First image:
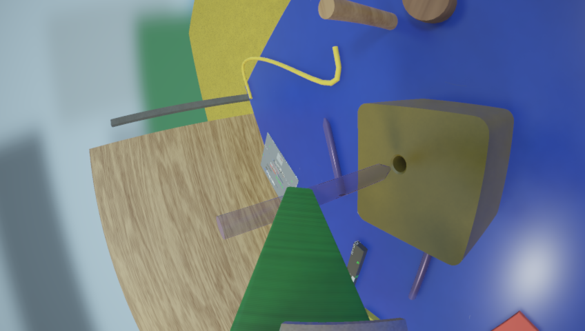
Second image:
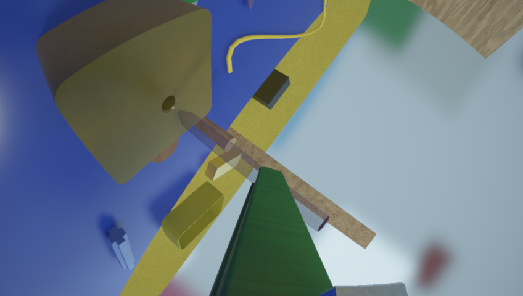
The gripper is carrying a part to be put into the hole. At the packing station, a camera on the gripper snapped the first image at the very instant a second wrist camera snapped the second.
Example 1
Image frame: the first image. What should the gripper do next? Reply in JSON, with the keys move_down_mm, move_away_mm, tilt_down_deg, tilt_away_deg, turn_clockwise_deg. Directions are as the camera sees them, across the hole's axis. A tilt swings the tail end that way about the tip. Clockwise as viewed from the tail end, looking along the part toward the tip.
{"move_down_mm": -0.2, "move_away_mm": 0.2, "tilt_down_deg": 0, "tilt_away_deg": 0, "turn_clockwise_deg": 0}
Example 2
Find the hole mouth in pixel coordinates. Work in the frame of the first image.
(398, 164)
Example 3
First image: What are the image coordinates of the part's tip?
(389, 168)
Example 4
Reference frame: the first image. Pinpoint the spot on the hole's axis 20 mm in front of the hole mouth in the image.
(377, 172)
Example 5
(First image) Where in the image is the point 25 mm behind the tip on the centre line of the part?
(358, 180)
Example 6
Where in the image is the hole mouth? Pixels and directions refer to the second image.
(169, 104)
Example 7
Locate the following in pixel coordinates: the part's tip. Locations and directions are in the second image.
(179, 112)
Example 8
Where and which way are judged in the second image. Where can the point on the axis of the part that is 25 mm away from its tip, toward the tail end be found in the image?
(209, 136)
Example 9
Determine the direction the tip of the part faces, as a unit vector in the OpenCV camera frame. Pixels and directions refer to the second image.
[-0.79, -0.58, 0.21]
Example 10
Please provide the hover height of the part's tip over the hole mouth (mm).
9.3
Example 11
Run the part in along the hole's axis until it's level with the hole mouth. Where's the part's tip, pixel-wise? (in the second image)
(169, 104)
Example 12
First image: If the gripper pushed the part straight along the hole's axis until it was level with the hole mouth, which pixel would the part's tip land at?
(398, 164)
